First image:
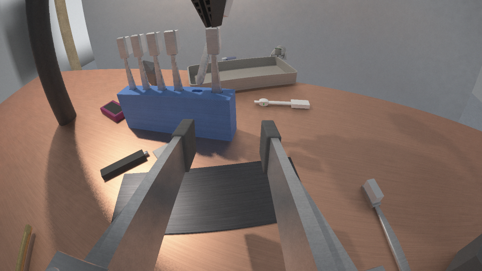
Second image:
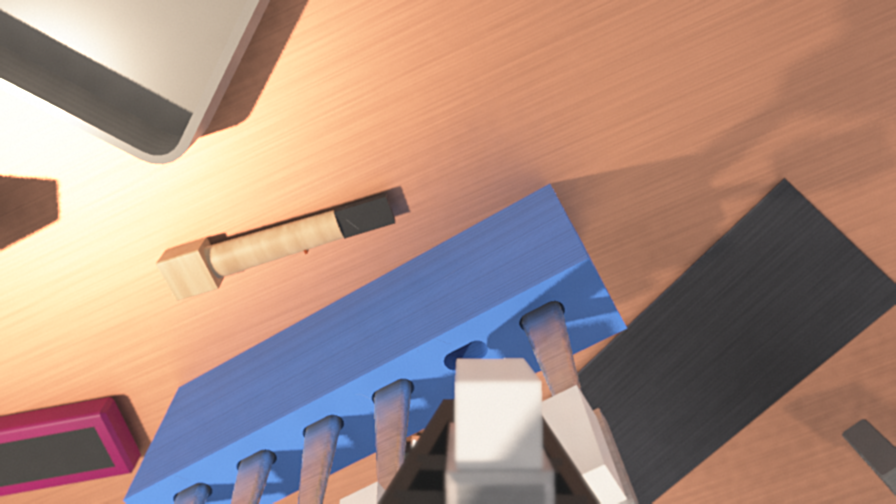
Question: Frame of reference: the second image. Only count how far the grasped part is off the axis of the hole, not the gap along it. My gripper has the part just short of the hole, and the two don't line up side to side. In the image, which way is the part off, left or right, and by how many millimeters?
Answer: Right, 2.7 mm
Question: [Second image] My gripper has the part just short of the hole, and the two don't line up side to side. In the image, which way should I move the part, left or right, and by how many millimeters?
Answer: Left, 2.7 mm
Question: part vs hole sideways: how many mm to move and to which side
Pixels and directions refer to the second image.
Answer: 2.7 mm, left
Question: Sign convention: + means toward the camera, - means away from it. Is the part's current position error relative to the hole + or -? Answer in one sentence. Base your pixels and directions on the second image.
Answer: The error is +.
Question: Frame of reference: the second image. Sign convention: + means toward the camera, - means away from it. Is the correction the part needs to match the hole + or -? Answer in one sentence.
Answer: The correction is -.
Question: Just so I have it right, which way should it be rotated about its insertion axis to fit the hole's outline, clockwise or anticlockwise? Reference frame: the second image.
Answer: Anticlockwise
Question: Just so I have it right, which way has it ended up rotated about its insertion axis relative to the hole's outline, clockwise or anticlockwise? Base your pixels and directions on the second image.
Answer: Clockwise
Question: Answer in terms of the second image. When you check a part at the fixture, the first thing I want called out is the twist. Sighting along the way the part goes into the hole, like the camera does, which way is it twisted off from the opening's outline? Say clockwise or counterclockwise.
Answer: clockwise
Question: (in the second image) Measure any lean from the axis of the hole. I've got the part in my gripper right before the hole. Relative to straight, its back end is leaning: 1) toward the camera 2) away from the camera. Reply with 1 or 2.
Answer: 1
